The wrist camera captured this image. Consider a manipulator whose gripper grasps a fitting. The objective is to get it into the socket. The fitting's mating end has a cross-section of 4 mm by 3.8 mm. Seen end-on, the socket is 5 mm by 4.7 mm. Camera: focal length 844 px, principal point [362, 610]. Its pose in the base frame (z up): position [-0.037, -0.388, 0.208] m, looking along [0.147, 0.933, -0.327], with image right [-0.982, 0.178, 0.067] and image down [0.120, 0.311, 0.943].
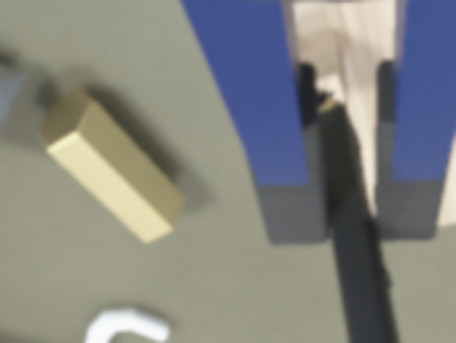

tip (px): [331, 105]
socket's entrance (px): [324, 98]
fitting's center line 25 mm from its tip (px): [349, 203]
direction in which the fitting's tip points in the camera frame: [-0.14, -0.92, 0.35]
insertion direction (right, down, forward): [-0.07, -0.94, 0.33]
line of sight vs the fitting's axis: 38°
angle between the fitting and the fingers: 69°
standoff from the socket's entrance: 7.3 mm
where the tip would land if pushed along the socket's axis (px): [329, 77]
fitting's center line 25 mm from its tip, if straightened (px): [339, 208]
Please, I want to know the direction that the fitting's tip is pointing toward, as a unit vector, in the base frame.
[0.08, 0.02, -1.00]
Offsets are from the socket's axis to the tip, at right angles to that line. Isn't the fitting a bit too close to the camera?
Yes
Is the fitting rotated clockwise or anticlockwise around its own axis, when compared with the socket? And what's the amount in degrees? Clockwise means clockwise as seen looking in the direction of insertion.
Hard to tell from this view: probably between 16° clockwise and 19° anticlockwise. A closer look or another angle would help.
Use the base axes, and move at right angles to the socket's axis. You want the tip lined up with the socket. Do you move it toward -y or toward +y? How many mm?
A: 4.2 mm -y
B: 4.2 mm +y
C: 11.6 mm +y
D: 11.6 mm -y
B
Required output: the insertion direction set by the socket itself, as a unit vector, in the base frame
[0.00, 0.00, -1.00]
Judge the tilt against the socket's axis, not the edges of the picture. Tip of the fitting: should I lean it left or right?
Right.
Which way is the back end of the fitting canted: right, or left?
It's canted right.
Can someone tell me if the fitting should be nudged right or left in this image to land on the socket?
It should be nudged left.
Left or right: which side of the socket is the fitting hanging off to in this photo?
right
